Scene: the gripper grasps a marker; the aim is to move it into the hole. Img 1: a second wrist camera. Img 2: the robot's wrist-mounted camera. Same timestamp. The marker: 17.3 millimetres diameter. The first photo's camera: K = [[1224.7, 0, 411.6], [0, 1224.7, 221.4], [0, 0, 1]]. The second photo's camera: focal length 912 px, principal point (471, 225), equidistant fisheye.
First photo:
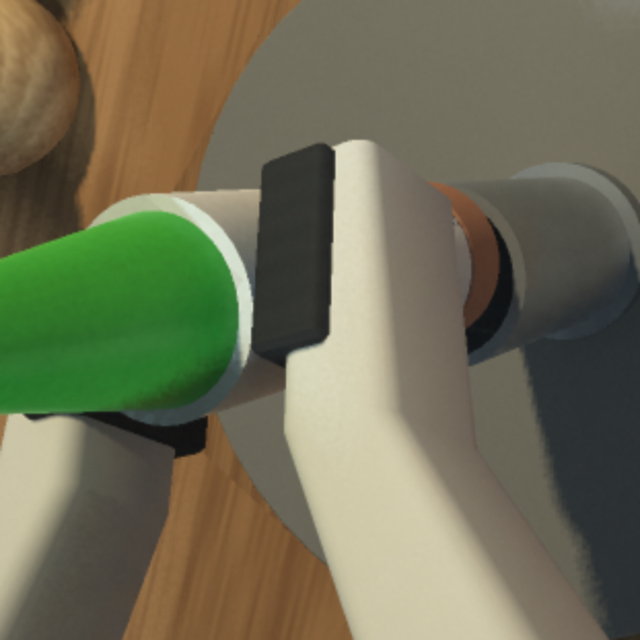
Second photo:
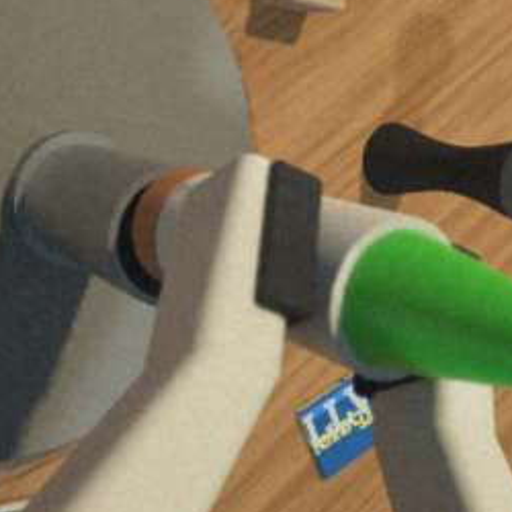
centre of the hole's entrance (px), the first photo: (436, 277)
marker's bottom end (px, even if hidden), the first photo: (429, 259)
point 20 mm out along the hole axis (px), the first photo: (350, 296)
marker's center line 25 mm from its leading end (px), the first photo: (315, 280)
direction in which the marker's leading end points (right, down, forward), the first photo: [0.43, -0.05, 0.90]
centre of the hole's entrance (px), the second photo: (174, 237)
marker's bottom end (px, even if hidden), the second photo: (183, 226)
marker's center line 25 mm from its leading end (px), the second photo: (275, 257)
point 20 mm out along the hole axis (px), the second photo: (243, 263)
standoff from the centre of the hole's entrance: 1.0 mm
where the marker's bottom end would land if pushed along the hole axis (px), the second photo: (180, 224)
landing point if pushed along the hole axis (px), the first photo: (433, 259)
